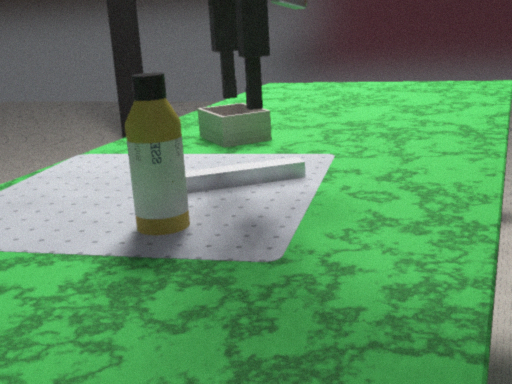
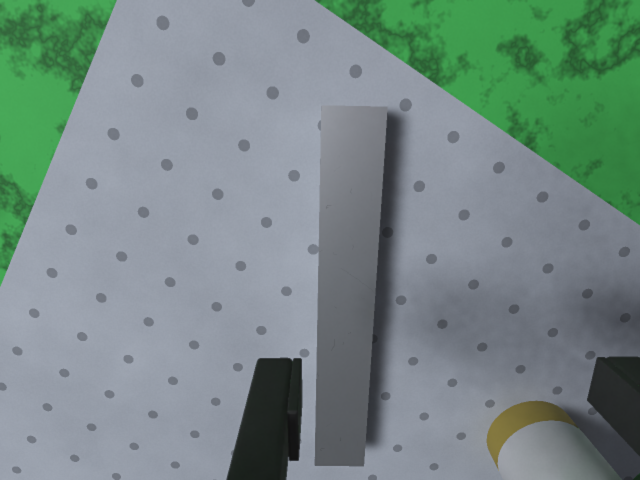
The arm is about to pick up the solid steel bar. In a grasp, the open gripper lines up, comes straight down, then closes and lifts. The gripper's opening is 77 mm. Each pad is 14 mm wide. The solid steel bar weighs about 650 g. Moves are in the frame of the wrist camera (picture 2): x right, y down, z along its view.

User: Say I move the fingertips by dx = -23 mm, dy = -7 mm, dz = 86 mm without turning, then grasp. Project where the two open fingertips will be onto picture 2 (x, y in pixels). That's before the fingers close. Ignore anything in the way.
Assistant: [262, 301] and [422, 301]

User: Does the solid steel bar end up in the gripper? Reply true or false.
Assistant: true
